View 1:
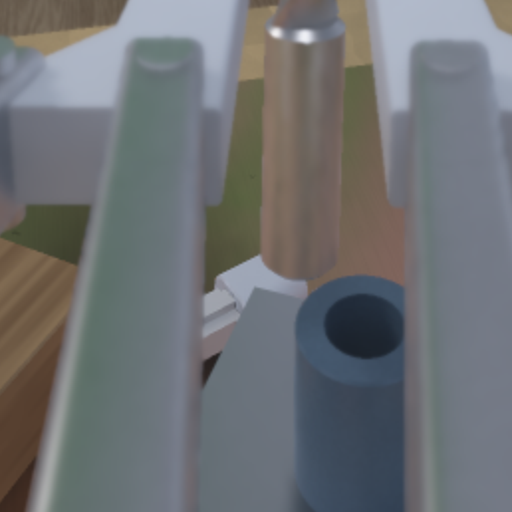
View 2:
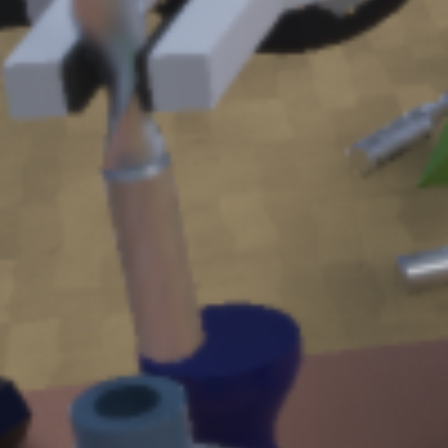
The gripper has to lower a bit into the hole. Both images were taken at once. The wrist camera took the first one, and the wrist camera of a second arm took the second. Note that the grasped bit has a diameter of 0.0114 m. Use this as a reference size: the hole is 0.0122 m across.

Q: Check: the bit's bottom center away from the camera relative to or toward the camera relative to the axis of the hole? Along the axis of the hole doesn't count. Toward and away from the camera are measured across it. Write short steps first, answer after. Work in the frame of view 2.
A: View 2: bottom at (172, 347), hole at (126, 401)
View 1: bottom at (299, 260), hole at (364, 325)
Let g be the gap along the axis, d the offset away from view 2's camera, and s the offset to the right in view 2
s ≈ 9.2 mm
In view 2 it looks 7.9 mm out along the axis: 0.88 g + 0.47 d - 0.01 s = 7.9
In view 1 it looks 7.6 mm out along the axis: 0.73 g - 0.64 d - 0.26 s = 7.6
Solving: g = 10.8 mm, d = -3.3 mm
Answer: Toward

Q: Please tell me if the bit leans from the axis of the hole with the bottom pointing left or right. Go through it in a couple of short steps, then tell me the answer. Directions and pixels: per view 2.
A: Bottom at (172, 347)
50 mm back along its center line: (121, 87)
If it were straight, that would be at (133, 74)
The difference has a component of 14.2 px left
At about 6.29 px/mm, that's 14.2 / 6.29 = 2.3 mm
Its upper end leans asin(2.3 / 50) = 3° that way, so its bottom points right
Answer: Right

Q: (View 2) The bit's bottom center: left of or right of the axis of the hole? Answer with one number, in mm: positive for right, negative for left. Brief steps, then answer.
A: Bottom at (172, 347), hole at (126, 401)
Gap along the axis ≈ 10.8 mm
Pushed straight in, it lands at (180, 402)
Its miss has a component of 52.5 px right
Scale that way ≈ 5.7 px/mm
Offset = 52.5 / 5.7 = 9.2 mm
Answer: 9.2

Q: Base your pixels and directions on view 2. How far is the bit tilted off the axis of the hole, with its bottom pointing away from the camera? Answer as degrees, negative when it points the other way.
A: 6
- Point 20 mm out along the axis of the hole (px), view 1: (368, 208)
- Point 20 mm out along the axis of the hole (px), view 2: (110, 300)
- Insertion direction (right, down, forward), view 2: [0.08, 0.79, 0.60]
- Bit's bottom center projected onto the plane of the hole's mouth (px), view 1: (298, 322)

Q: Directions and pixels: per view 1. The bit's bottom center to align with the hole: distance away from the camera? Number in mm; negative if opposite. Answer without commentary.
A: 0.0
